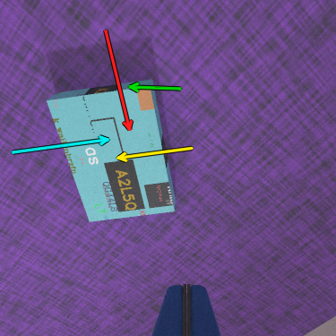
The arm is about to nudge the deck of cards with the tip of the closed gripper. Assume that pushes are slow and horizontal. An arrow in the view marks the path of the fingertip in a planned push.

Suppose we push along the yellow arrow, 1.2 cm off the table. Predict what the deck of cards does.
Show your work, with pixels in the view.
The push goes from (191, 148) to (118, 157).
In the view, it goes mostly left.
The center of mass is at (118, 155).
The push's line passes through the center of mass.
Pushing left, through the center of mass, slides it with almost no turn.
Answer: It slides along with almost no turn.
